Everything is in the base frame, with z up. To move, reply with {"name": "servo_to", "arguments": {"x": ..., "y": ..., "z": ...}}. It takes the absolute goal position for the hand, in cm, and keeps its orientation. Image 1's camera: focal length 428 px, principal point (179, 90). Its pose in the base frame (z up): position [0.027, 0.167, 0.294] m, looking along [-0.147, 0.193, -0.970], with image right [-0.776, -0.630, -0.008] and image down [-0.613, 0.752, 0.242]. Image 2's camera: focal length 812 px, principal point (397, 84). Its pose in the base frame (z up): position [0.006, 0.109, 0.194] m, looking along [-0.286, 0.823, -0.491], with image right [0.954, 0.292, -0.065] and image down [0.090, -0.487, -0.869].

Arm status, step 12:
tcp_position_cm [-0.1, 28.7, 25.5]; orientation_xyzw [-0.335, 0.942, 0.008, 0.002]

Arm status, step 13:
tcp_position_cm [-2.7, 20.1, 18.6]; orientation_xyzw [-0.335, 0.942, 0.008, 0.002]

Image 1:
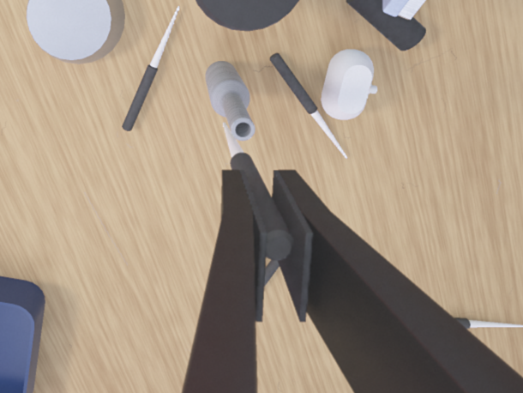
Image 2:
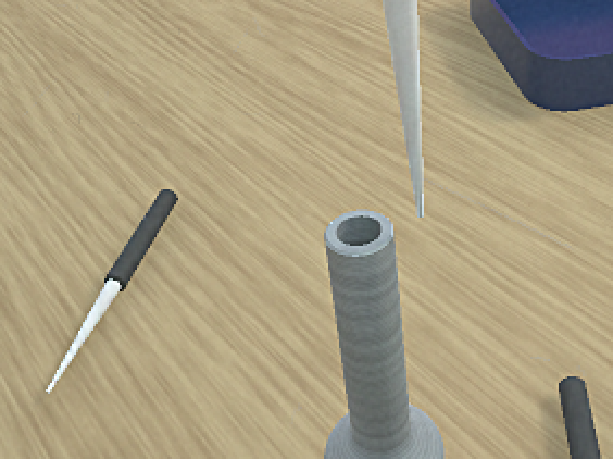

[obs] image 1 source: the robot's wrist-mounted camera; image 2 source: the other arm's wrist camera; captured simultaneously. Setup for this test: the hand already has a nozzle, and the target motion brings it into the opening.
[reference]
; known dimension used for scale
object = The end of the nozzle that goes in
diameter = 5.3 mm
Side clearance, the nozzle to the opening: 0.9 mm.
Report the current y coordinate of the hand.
20.1

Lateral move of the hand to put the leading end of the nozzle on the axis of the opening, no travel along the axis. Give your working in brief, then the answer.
Now at [-2.7, 20.1, 18.6]
Move by [-0.9, -0.3, 0.0]
x: -2.7 - 0.9 = -3.6
y: 20.1 - 0.3 = 19.8
z: 18.6 + 0.0 = 18.6
=> {"name": "servo_to", "arguments": {"x": -3.6, "y": 19.8, "z": 18.6}}

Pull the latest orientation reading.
[-0.335, 0.942, 0.008, 0.002]
